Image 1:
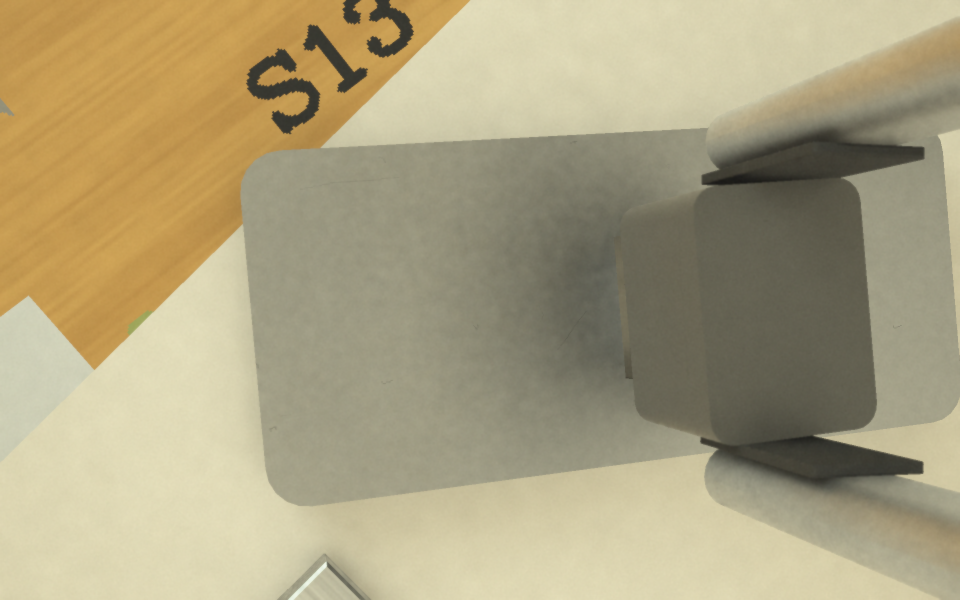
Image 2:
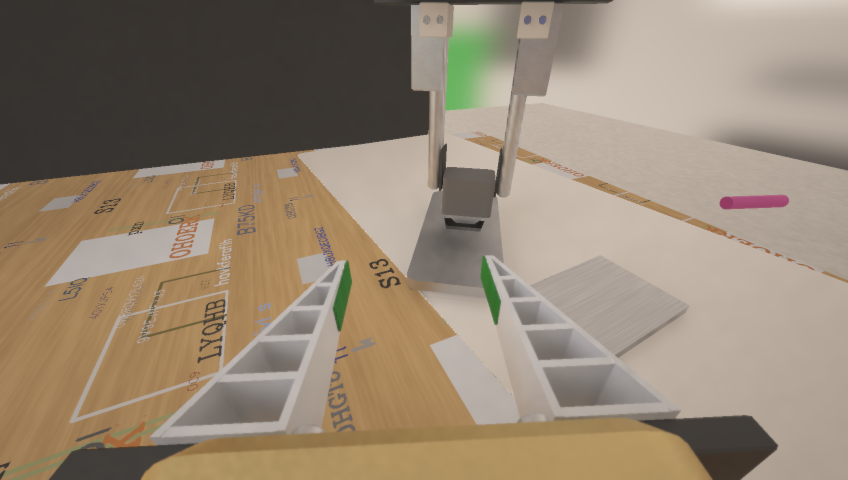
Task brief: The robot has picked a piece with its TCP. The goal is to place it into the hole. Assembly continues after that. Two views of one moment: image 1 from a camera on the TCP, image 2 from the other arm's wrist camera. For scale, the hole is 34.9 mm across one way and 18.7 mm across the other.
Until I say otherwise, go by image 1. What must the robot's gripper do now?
It's lined up and straight, so guide it straight in.
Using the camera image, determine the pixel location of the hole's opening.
[664, 303]
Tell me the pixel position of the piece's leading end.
[673, 309]
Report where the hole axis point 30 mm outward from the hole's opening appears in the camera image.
[739, 303]
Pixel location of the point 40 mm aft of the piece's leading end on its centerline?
[785, 309]
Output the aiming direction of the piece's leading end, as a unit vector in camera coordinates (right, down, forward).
[-0.22, 0.00, 0.97]
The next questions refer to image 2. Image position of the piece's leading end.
[465, 220]
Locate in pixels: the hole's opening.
[463, 224]
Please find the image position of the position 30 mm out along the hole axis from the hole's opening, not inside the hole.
[466, 191]
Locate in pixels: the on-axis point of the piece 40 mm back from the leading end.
[469, 174]
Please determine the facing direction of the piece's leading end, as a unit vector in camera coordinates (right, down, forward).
[-0.01, 0.84, 0.54]
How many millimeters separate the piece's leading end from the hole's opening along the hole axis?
3.8 mm
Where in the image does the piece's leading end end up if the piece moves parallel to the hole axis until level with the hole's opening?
[464, 224]
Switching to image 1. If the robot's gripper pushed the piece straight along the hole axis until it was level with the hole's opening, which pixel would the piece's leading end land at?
[664, 308]
